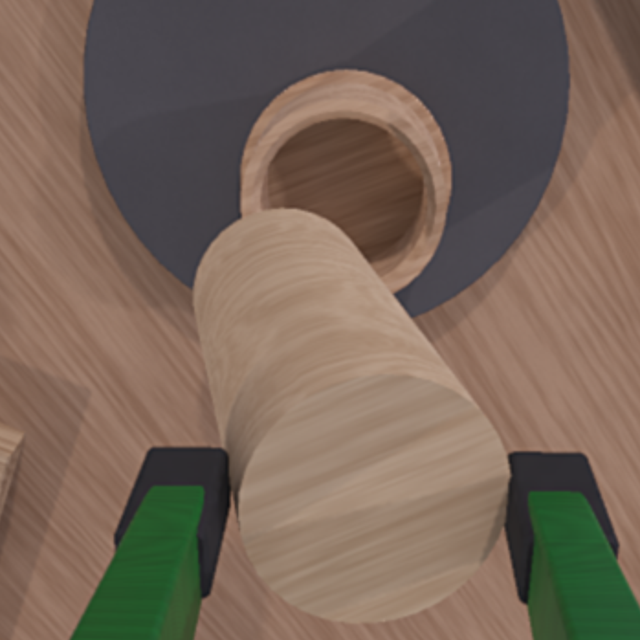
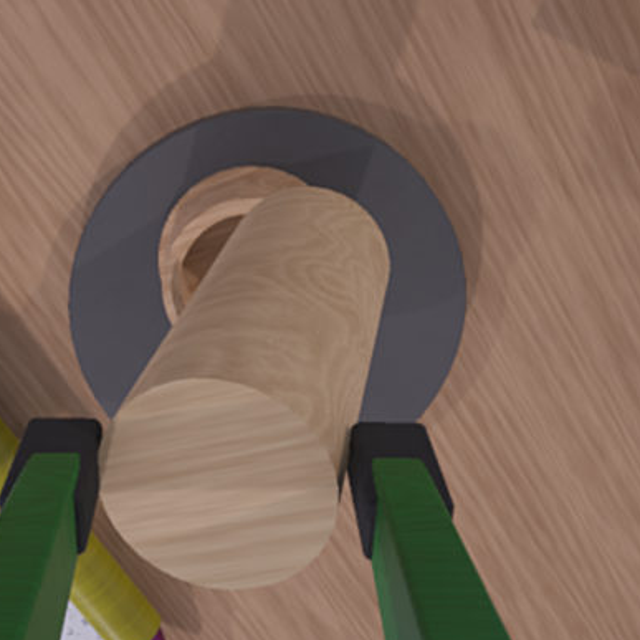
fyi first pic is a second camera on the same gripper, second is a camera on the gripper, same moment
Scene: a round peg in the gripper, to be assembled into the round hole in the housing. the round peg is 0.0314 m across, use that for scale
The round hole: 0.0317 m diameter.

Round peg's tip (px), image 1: x=282, y=297
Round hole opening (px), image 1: x=343, y=207
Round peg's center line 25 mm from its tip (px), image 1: x=302, y=342
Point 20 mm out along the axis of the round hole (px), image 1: x=340, y=237
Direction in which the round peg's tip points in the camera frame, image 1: [-0.17, -0.45, 0.88]
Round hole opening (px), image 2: x=250, y=287
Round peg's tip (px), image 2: x=307, y=267
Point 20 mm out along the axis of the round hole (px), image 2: x=252, y=320
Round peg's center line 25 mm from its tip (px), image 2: x=286, y=316
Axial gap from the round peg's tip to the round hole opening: 20 mm
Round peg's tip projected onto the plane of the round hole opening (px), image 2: x=301, y=238
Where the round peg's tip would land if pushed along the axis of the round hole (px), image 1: x=289, y=264
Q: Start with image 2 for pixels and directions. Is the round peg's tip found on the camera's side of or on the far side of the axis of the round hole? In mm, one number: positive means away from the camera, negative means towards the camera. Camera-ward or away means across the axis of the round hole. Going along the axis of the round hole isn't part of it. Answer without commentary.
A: -9
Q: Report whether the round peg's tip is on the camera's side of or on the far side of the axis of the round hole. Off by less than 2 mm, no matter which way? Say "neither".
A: Camera's side
